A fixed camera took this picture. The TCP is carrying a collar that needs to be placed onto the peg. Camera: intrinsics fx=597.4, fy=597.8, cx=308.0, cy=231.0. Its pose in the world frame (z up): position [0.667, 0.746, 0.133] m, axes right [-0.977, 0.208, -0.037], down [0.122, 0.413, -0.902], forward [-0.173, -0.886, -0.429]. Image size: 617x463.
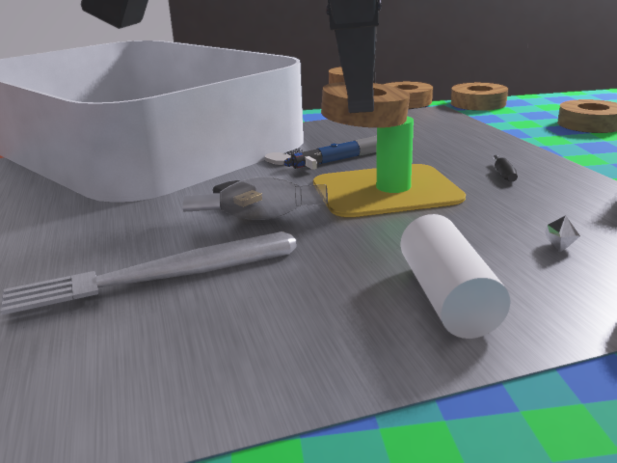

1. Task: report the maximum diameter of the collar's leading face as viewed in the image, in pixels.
85 px
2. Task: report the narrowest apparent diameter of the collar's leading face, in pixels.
21 px
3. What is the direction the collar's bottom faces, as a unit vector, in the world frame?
[0.10, -0.02, -0.99]
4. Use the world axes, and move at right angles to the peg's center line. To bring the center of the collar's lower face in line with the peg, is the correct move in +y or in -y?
+y
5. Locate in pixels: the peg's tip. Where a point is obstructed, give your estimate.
(395,119)
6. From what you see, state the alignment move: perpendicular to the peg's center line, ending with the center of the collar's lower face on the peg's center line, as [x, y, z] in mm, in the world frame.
[-17.2, 4.8, 0.0]
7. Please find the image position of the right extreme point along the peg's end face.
(413,119)
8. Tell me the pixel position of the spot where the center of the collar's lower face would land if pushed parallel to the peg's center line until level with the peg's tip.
(363,120)
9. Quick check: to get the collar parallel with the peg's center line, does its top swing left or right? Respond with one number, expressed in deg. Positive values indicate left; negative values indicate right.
6
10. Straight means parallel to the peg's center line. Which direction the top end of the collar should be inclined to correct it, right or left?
It should be inclined to the left.
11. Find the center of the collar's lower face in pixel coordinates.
(363,115)
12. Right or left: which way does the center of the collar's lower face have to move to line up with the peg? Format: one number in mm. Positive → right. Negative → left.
17.8
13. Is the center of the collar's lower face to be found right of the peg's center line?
No
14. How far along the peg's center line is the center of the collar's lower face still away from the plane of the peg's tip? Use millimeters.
2.5 mm
